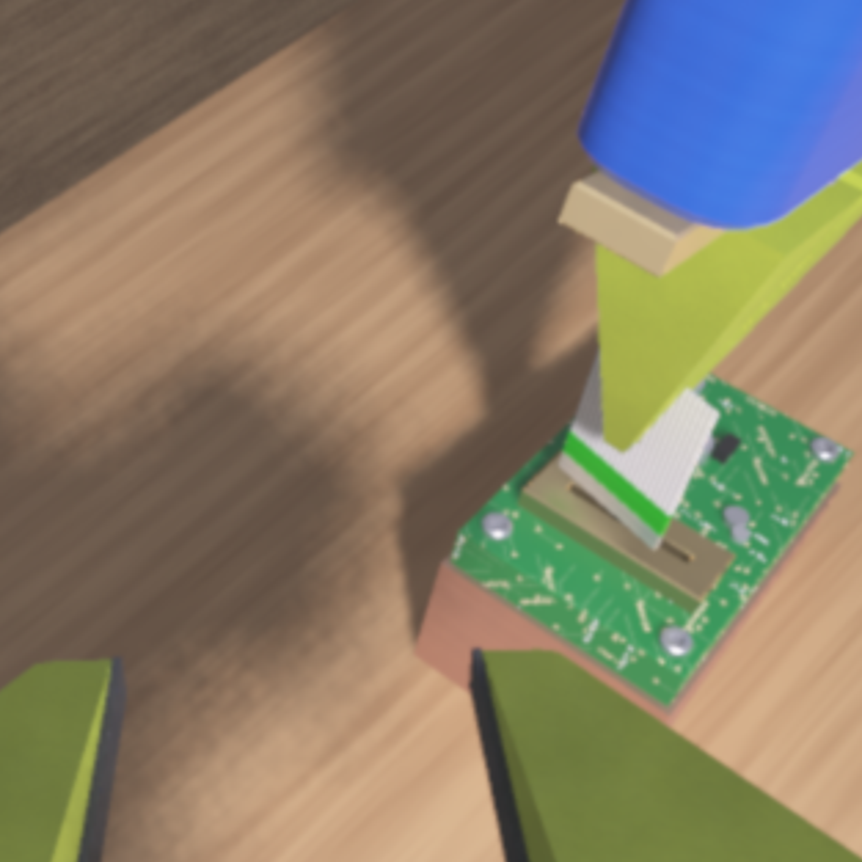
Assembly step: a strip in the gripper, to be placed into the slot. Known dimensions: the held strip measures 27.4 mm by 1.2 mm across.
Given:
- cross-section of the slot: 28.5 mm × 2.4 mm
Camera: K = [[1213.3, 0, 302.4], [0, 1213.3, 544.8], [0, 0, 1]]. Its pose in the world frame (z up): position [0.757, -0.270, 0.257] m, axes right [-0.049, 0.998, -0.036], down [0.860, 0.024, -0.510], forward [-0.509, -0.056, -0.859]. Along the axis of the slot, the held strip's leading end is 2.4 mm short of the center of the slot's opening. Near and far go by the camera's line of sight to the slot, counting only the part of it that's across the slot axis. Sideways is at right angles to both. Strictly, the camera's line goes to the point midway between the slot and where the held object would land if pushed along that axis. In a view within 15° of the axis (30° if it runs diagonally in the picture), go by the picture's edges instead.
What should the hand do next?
Roll the strip 15° anticlockwise, as seen from its rear end. Shift the strip 5.2 mm to the right. Then guide it straight in.
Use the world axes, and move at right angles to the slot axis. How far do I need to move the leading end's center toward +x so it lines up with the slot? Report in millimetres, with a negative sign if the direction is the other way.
1.7
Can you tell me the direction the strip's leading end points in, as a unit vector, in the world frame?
[0.18, -0.11, -0.98]
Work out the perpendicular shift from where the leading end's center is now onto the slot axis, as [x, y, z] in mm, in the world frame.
[1.7, 4.9, -0.3]
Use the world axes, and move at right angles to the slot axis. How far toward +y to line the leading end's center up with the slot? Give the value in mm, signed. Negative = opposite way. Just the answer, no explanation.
4.9
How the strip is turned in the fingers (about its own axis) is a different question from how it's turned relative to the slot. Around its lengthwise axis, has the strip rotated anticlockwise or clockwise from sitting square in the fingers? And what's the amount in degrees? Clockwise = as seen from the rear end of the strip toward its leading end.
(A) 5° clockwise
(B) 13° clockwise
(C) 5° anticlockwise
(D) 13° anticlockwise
B
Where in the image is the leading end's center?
(606, 505)
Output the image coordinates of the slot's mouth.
(628, 521)
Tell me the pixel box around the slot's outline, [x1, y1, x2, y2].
[566, 481, 692, 562]
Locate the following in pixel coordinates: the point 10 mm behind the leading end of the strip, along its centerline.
(620, 471)
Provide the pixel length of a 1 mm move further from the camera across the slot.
3.6
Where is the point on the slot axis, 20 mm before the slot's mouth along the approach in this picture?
(658, 454)
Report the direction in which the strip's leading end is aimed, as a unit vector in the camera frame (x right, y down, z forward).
[-0.08, 0.65, 0.75]
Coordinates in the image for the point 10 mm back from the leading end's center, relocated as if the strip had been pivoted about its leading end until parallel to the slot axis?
(620, 472)
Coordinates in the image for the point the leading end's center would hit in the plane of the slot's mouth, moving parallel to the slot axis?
(603, 512)
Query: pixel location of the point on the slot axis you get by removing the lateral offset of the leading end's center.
(631, 513)
